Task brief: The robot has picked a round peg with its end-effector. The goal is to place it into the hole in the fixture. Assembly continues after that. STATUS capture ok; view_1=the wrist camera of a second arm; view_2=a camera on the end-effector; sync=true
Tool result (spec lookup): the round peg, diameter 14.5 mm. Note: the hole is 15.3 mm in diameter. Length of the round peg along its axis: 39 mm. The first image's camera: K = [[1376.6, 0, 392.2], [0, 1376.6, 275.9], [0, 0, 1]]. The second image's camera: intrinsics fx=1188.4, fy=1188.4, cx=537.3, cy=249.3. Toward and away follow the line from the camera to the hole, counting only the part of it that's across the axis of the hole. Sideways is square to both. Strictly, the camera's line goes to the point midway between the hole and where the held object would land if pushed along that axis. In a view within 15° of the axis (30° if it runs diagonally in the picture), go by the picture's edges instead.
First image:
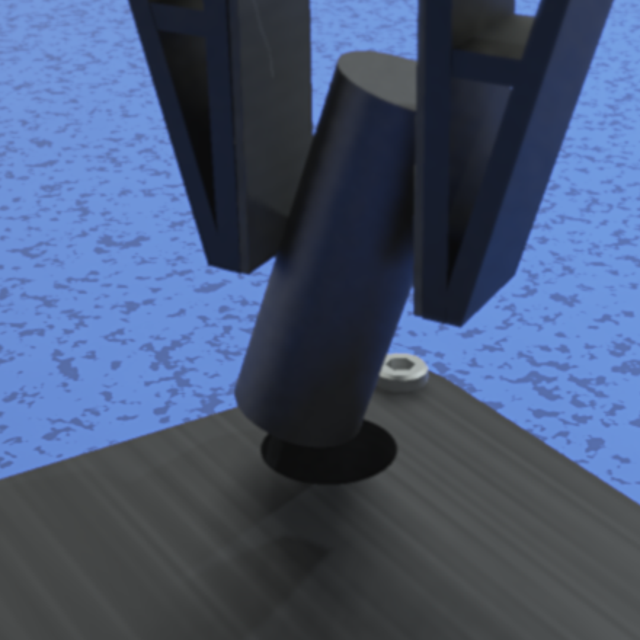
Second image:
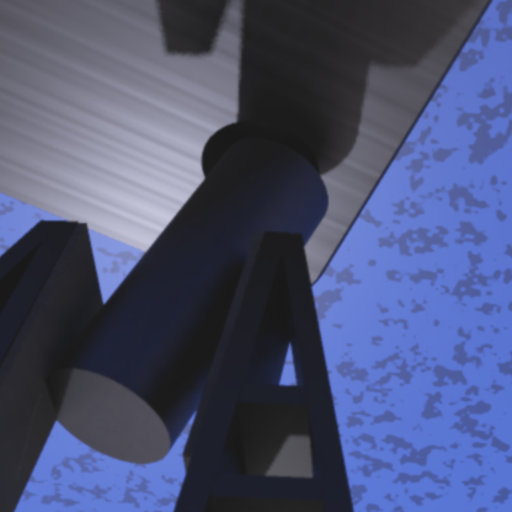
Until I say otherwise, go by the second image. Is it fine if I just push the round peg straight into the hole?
Not yet. Tilt the round peg's tail end 14 degrees right and 9 degrees to the near side, pivoting on its tip. Move the round peg 2 mm left and 2 mm to the far side. Then push it straight in.
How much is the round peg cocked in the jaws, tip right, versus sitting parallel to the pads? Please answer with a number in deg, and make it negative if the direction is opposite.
16
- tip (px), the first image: x=298, y=405
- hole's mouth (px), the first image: x=329, y=448
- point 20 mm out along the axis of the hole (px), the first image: x=330, y=284
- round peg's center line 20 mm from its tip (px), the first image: x=351, y=250
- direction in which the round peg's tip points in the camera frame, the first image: [-0.30, 0.84, 0.44]
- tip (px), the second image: x=275, y=185
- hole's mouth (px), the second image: x=260, y=169
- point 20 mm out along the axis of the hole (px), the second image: x=228, y=269
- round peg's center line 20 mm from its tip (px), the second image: x=197, y=292
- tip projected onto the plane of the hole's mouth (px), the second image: x=282, y=160
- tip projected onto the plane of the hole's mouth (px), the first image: x=298, y=447
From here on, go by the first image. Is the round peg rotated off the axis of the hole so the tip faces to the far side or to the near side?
far side
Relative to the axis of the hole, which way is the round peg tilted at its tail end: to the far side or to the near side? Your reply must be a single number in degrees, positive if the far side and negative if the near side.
-5
